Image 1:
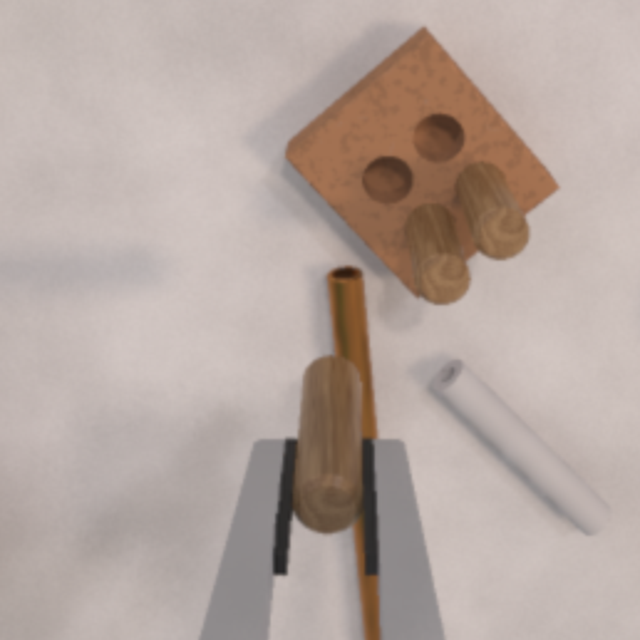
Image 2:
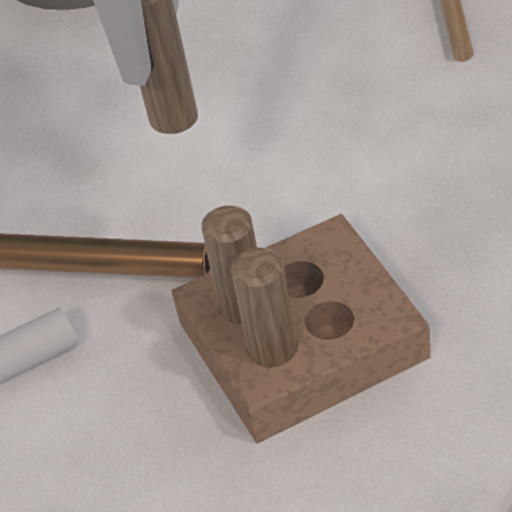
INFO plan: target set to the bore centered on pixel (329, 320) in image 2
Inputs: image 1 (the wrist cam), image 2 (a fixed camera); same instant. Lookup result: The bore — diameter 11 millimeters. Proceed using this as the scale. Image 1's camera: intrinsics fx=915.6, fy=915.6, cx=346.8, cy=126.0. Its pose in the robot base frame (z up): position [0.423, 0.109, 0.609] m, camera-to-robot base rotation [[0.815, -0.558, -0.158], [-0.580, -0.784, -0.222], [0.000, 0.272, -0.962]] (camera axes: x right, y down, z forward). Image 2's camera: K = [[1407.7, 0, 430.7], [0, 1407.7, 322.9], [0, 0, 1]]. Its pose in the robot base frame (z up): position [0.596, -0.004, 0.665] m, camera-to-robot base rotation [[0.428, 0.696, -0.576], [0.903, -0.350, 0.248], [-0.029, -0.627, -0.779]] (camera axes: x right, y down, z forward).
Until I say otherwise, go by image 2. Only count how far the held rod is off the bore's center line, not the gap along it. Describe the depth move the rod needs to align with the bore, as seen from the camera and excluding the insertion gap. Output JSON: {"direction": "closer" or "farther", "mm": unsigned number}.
{"direction": "closer", "mm": 34.3}

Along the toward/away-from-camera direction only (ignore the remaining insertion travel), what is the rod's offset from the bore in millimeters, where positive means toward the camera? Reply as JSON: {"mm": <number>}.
{"mm": -34.3}
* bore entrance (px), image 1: (438, 138)
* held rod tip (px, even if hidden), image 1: (331, 377)
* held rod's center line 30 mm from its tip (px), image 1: (328, 483)
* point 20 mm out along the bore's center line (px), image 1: (449, 168)
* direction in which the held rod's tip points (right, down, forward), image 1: [0.00, -0.28, 0.96]
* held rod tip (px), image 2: (174, 120)
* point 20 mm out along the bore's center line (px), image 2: (321, 260)
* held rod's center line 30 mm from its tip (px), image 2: (147, 9)
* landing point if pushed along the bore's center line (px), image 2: (199, 228)
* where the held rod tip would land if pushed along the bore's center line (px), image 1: (334, 294)

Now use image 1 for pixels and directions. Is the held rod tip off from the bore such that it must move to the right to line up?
yes
